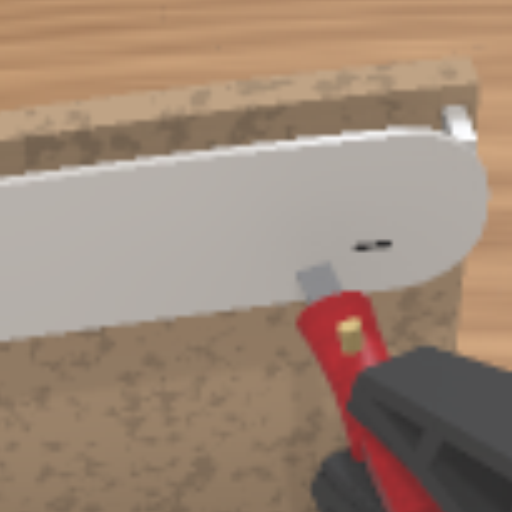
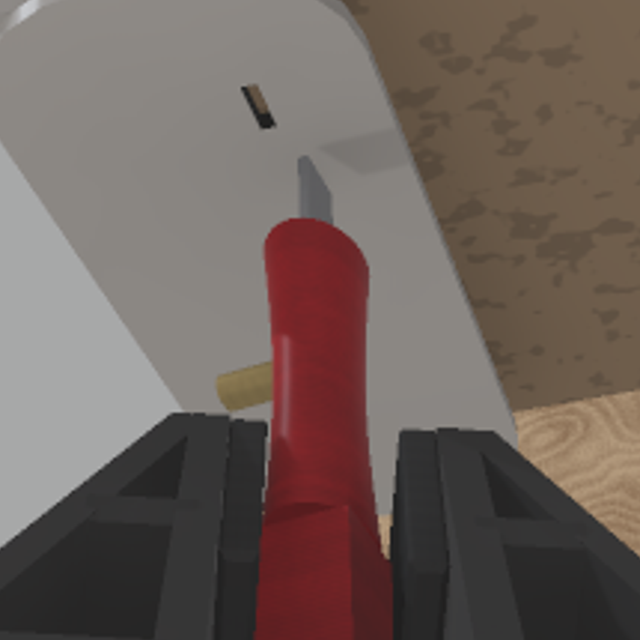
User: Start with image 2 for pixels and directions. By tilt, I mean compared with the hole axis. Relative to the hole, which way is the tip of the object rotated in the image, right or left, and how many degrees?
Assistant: Right, 2 degrees
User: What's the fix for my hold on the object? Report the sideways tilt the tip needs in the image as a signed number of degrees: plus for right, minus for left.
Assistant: -2°
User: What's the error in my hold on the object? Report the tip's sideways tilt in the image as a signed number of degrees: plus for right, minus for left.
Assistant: 2°
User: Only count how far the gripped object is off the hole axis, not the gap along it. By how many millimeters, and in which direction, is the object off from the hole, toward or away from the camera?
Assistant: 8.0 mm away from the camera
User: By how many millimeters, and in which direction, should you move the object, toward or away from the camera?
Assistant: 8.0 mm toward the camera
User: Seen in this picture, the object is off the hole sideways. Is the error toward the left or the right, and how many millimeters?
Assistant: Toward the right, 4.1 mm
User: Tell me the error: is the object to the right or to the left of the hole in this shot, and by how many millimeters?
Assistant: To the right, 4.1 millimeters
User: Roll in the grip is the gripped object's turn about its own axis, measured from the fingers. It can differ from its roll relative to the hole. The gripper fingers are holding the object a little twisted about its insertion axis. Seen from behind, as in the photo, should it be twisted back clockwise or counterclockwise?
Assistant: Clockwise
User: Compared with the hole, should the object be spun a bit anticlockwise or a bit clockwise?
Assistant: clockwise
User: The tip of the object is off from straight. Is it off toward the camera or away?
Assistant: away
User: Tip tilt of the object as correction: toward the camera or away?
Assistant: As correction, the tip should be tilted 8° toward the camera.
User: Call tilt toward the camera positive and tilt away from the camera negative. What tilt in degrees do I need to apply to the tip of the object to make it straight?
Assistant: +8°
